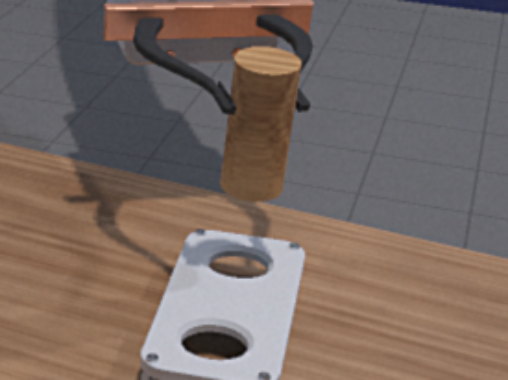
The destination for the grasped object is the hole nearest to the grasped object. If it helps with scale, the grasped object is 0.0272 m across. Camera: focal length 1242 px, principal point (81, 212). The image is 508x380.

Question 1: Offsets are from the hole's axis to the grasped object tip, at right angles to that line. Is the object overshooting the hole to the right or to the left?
right
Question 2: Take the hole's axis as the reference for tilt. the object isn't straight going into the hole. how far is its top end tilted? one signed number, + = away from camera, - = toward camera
-4°
